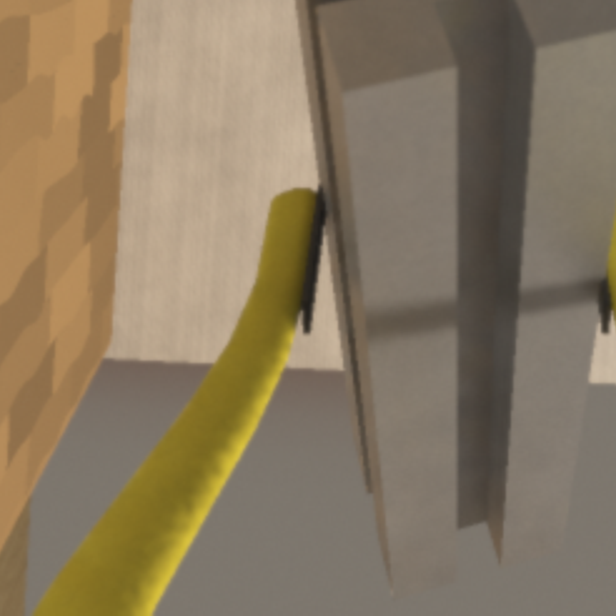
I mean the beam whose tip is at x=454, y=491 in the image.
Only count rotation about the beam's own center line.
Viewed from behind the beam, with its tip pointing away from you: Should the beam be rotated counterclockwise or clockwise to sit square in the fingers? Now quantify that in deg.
clockwise, 16°
